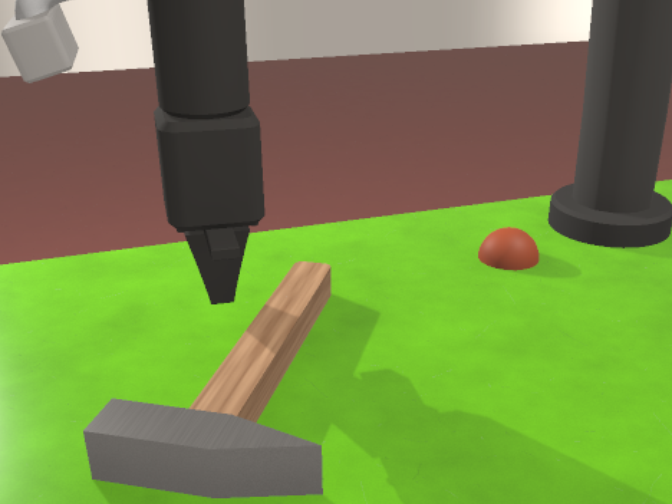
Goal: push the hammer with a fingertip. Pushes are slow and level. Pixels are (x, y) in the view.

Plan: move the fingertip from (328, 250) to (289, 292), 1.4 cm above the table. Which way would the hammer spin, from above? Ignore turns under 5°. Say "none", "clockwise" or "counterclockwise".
none
